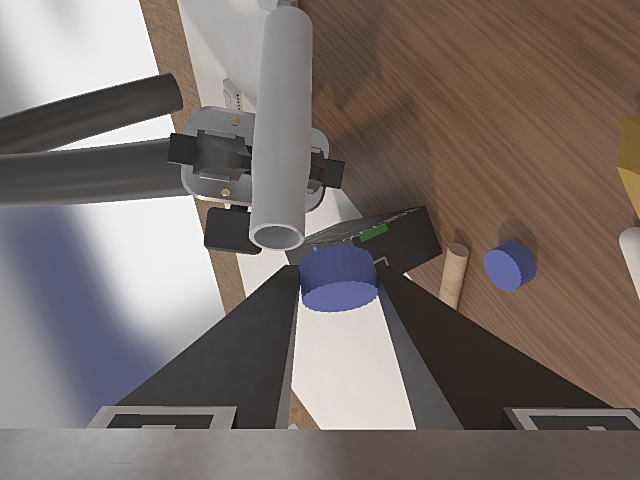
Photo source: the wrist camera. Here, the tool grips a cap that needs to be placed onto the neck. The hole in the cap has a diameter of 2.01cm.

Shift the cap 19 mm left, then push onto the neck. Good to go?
No. Tilt the cap's back end 6° left, pivoting on its leading end. Then make that move, and slide it straight on.
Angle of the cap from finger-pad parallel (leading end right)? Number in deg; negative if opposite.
-6
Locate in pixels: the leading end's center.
(335, 264)
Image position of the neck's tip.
(277, 238)
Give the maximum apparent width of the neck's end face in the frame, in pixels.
56
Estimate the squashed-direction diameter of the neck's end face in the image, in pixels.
28
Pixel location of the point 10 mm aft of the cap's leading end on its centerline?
(339, 292)
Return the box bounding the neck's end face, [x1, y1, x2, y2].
[248, 223, 304, 251]
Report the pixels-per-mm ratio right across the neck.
3.0
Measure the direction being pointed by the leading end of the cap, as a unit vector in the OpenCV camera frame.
[-0.11, -0.86, 0.49]
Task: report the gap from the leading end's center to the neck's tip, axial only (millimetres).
9
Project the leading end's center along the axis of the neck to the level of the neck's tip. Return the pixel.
(335, 239)
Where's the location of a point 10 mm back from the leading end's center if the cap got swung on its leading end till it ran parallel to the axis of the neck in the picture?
(336, 292)
